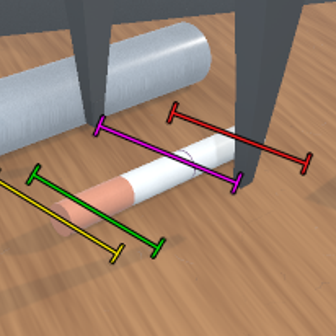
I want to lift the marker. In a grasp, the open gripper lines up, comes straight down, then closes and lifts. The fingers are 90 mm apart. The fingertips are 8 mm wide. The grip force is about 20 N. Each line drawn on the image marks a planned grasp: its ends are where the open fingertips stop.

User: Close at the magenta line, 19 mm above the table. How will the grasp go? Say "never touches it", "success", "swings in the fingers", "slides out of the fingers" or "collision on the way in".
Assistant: never touches it
